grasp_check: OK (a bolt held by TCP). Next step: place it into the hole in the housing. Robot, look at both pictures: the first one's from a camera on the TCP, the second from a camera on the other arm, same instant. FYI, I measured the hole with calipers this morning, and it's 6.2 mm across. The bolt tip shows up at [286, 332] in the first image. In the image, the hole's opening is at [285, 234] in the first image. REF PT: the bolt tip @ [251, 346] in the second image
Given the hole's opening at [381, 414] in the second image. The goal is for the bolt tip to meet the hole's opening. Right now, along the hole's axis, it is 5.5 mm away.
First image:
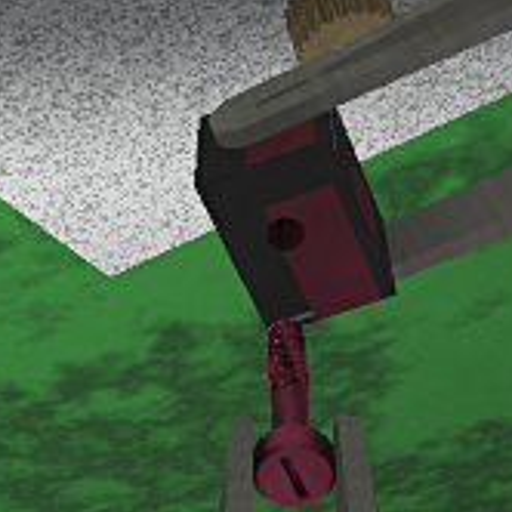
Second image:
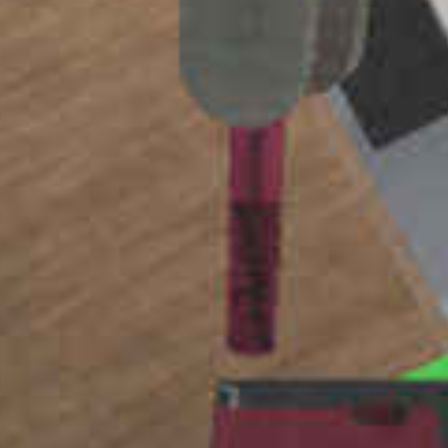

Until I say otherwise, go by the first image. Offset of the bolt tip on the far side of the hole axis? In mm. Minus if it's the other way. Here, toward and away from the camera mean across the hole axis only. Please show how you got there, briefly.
The first image: tip at [286, 332], hole at [285, 234]
The second image: tip at [251, 346], hole at [381, 414]
Let g be the gap along the axis, d the offset away from the first image's camera, and s the offset to the right in the first image
s ≈ -0.7 mm
In the first image it looks 15.7 mm out along the axis: 0.54 g + 0.84 d = 15.7
In the second image it looks 7.0 mm out along the axis: 0.9 g + 0.12 d - 0.41 s = 7.0
Solving: g = 5.4 mm, d = 15.2 mm
Answer: 15.2
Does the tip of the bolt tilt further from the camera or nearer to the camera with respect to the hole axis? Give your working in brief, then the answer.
If it were straight, the bolt would be seen about 37° from end-on
It's seen about 35° from end-on
Its tail end leans 37 - 35 = 2° nearer to the camera, so its tip points further from the camera
Answer: Further
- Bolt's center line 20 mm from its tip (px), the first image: [290, 411]
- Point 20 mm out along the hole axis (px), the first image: [289, 309]
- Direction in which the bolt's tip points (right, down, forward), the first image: [-0.01, -0.51, 0.86]
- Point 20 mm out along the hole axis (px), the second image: [384, 238]
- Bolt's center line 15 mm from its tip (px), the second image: [255, 217]
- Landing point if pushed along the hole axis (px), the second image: [252, 392]
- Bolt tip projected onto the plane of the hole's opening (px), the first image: [285, 312]
